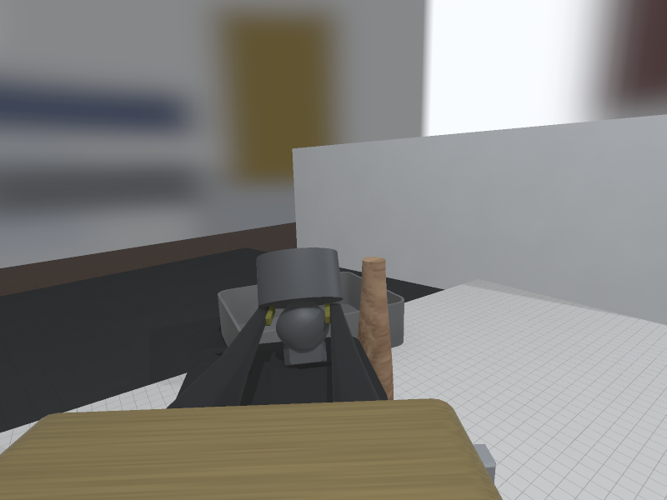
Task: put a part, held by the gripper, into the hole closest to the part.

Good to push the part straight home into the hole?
No. Swing the part's tail end 2.4 deg right and 33.5 deg toward the camera, pivoting on its tip. Turn it 2.6 deg counterclockwise, as seen from its tail end. Move the part 4.2 mm right. Then slide it straight in.
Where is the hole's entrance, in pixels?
(315, 365)
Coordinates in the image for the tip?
(306, 363)
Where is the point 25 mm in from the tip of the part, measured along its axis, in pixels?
(301, 310)
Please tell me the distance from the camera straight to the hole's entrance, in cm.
18.0 cm
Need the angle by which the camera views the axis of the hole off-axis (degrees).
60.1
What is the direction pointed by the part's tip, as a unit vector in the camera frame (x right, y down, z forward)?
[0.11, 0.93, -0.35]
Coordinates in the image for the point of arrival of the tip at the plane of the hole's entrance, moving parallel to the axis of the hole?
(306, 366)
